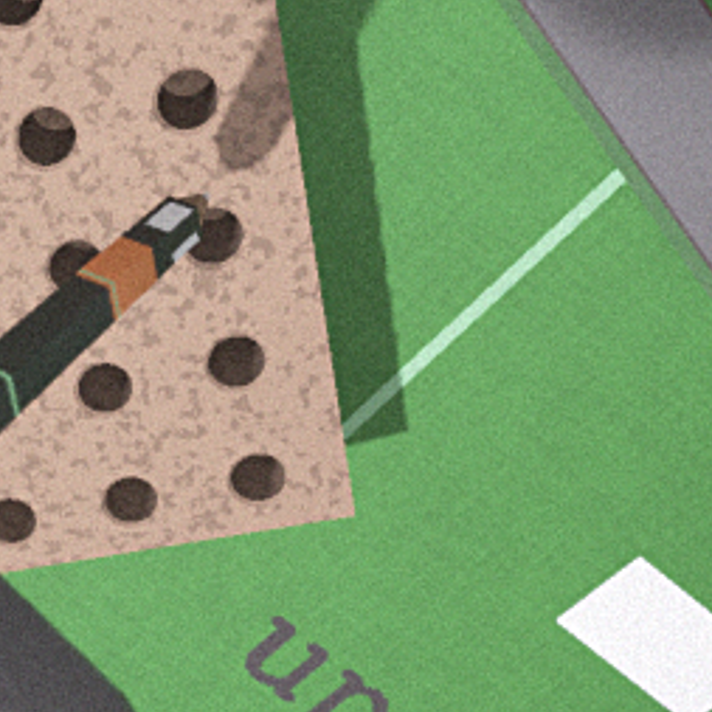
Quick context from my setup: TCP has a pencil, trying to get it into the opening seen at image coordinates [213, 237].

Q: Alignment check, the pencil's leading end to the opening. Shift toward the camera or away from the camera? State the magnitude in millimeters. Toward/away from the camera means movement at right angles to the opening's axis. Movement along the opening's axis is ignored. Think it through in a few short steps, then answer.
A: Leading end at x=207, y=195, opening at x=213, y=237
Gap along the axis ≈ 10.3 mm
Pushed straight in, it lands at x=206, y=180
Its miss has a component of 57.7 px toward the camera
Scale that way ≈ 5.38 px/mm
Offset = 57.7 / 5.38 = 10.7 mm
Answer: away, 10.7 mm

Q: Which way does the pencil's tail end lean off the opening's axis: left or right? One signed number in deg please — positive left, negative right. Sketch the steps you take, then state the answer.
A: Leading end at x=207, y=195
50 mm back along its center line: x=114, y=279
If it were straight, that would be at x=214, y=290
The difference has a component of 99.1 px left
At about 7.07 px/mm, that's 99.1 / 7.07 = 14.0 mm
Its tail end leans asin(14.0 / 50) = 16° that way, so its leading end points right
Answer: 16
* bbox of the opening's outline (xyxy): [183, 209, 243, 265]
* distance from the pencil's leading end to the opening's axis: 10.7 mm
